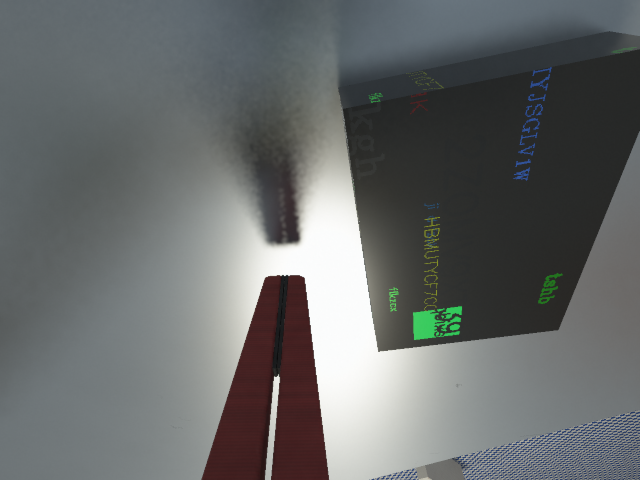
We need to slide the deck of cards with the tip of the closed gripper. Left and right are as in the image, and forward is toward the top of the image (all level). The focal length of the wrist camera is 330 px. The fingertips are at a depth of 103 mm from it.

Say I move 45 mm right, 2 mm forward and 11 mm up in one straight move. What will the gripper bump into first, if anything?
The deck of cards

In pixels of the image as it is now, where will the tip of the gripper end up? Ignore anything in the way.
(439, 300)

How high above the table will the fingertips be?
18 mm
